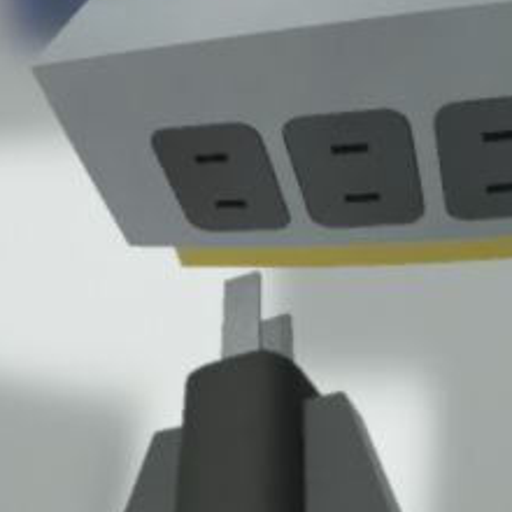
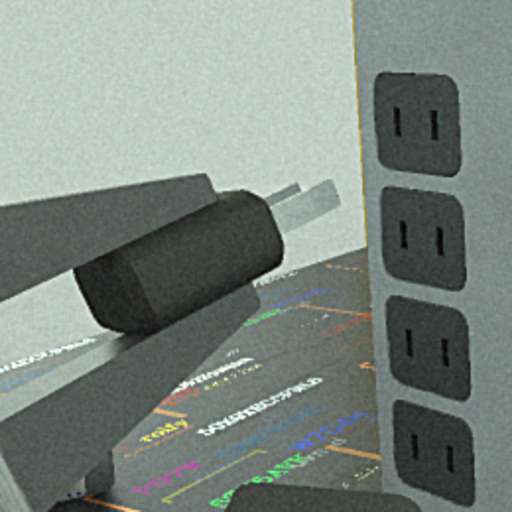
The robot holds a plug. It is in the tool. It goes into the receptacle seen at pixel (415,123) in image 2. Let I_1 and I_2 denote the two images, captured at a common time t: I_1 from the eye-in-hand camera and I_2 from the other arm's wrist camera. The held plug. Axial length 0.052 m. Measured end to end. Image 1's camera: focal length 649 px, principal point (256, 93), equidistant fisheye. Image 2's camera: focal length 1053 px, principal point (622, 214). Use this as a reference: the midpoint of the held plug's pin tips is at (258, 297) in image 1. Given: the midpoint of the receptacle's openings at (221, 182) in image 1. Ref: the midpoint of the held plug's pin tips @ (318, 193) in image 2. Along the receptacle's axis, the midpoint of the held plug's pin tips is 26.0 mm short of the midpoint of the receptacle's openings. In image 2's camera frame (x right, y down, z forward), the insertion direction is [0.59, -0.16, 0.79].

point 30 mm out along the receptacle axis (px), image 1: (175, 299)
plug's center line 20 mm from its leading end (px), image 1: (259, 396)
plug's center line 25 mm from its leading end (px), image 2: (224, 239)
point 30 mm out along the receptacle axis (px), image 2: (311, 137)
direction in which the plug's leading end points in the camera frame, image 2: [0.57, -0.40, 0.72]
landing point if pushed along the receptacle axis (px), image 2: (406, 177)
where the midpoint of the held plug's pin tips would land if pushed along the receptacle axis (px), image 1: (288, 193)

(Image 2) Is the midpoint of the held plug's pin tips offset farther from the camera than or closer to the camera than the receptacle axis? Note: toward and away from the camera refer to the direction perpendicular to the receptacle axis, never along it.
farther

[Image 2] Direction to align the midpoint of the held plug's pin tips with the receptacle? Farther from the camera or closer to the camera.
closer

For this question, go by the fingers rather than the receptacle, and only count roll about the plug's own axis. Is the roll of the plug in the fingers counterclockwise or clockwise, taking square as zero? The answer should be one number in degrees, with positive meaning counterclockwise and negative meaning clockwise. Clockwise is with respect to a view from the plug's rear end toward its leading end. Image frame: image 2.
1

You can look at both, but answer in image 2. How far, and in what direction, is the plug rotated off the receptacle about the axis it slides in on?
9 degrees counterclockwise

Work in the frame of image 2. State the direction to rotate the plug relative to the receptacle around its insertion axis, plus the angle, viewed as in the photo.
clockwise, 9°

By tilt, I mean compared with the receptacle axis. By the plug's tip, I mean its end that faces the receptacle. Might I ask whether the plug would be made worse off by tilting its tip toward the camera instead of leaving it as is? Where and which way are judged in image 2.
Yes

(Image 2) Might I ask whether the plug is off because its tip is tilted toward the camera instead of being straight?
Yes

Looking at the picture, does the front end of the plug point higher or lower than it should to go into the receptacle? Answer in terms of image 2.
higher

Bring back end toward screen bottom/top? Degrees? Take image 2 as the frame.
Toward screen top, 14°

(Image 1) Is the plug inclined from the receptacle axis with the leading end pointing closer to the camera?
no
